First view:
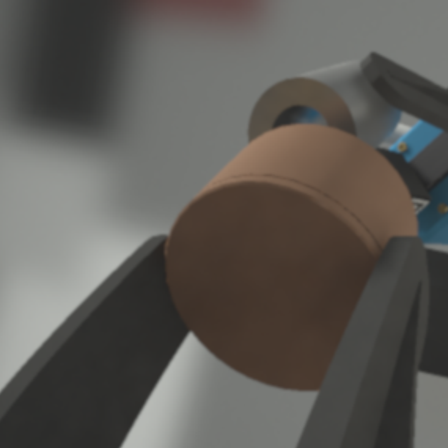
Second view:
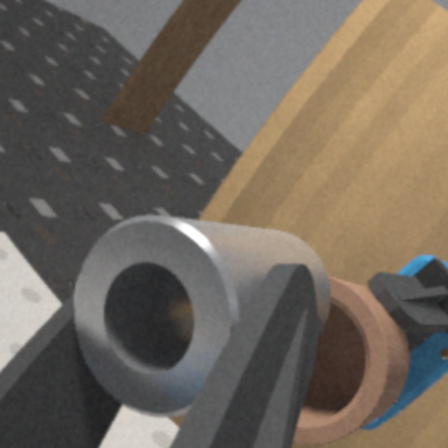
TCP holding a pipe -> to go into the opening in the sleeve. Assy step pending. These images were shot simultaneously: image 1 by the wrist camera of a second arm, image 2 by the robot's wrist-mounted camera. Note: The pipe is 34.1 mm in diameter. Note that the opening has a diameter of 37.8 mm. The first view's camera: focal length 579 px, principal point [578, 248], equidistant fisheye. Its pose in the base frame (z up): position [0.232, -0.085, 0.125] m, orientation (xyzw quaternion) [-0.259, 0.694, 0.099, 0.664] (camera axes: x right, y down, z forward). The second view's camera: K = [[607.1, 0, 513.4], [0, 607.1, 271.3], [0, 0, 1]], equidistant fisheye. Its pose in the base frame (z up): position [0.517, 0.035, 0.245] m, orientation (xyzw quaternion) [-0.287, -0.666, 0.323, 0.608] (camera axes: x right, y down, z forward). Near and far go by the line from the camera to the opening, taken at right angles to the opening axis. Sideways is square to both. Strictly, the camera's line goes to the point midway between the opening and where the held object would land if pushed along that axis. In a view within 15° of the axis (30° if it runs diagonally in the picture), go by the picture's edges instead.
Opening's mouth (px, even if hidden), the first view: [316, 223]
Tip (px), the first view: [300, 137]
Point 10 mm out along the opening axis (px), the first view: [327, 205]
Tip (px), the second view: [269, 295]
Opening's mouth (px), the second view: [304, 359]
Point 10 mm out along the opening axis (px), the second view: [292, 360]
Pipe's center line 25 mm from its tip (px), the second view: [232, 302]
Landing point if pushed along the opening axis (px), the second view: [303, 300]
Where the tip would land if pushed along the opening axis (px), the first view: [266, 174]

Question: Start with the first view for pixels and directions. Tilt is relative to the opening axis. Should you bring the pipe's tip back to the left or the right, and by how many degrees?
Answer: The right, 7°

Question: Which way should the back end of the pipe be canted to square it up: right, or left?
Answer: It should be canted left.

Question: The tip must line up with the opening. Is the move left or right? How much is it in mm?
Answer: 17.5 mm right

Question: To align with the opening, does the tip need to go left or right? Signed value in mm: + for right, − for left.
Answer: 17.5

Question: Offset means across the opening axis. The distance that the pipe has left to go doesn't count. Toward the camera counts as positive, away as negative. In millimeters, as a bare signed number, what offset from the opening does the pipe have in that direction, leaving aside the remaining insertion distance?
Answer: 2.4

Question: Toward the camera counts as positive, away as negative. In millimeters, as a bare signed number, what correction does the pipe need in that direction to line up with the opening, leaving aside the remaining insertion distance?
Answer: -2.4

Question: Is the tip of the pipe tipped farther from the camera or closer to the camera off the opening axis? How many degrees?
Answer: 5° closer

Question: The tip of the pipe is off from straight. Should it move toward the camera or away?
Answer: away
